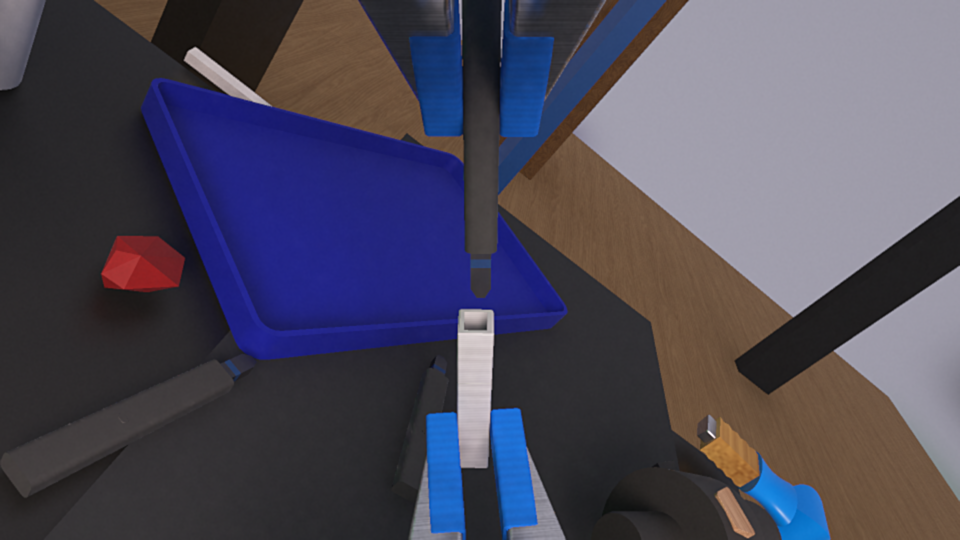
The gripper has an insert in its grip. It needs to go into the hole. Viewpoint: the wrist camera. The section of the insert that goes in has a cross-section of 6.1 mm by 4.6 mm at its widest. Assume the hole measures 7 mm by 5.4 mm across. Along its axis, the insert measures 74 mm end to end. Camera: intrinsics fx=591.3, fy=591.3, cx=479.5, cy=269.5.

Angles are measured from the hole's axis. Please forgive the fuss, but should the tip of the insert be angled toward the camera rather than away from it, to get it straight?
No

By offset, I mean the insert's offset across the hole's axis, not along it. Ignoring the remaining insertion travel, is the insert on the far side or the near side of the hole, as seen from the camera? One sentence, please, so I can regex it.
It is on the far side.

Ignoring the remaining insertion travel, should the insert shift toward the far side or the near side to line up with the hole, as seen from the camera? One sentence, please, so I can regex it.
It should shift toward the near side.

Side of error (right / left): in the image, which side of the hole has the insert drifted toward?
Right
